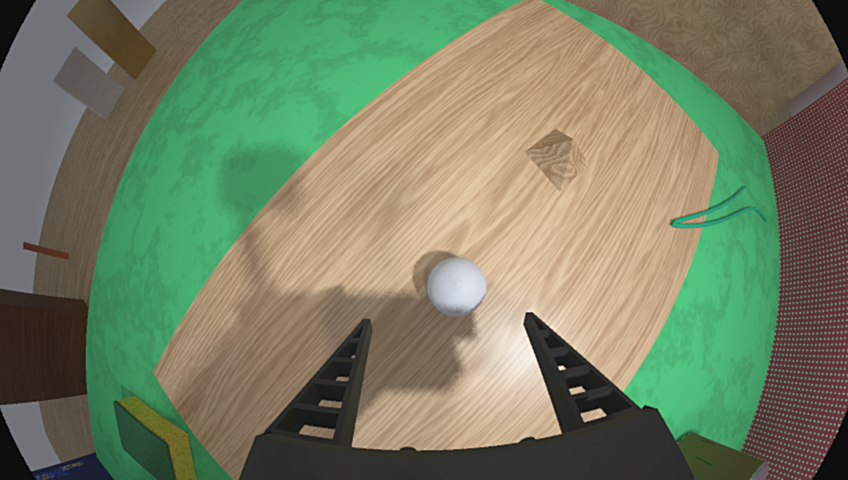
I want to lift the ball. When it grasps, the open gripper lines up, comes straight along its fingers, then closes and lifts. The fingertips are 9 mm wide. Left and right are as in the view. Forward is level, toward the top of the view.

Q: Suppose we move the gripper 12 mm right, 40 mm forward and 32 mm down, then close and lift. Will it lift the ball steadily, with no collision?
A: No.

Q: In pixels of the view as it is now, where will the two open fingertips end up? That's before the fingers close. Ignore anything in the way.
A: (401, 258) and (524, 254)
